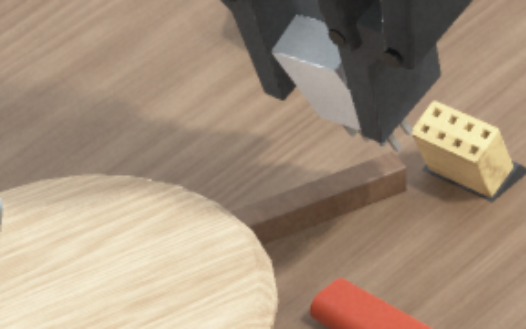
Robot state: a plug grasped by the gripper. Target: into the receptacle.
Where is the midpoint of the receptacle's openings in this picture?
(454, 131)

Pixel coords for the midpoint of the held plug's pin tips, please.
(381, 133)

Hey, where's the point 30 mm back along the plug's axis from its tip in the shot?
(328, 60)

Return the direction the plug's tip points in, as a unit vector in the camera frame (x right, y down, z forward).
[0.49, 0.43, 0.76]

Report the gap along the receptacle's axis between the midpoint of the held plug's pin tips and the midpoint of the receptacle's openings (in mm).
9.3 mm

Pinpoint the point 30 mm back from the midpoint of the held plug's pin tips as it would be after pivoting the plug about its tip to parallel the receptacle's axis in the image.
(346, 62)

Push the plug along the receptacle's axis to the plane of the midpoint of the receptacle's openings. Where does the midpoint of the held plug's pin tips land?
(391, 153)

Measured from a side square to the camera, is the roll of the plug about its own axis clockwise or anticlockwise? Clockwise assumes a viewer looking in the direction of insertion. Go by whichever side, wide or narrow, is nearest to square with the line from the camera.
anticlockwise

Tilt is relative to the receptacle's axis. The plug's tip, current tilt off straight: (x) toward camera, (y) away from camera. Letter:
x

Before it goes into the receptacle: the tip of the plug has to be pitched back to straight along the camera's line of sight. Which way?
Away from the lens

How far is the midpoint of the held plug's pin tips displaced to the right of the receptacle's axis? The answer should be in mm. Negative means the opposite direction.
-16.4

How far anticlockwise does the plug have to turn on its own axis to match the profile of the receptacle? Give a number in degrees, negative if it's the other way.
-1
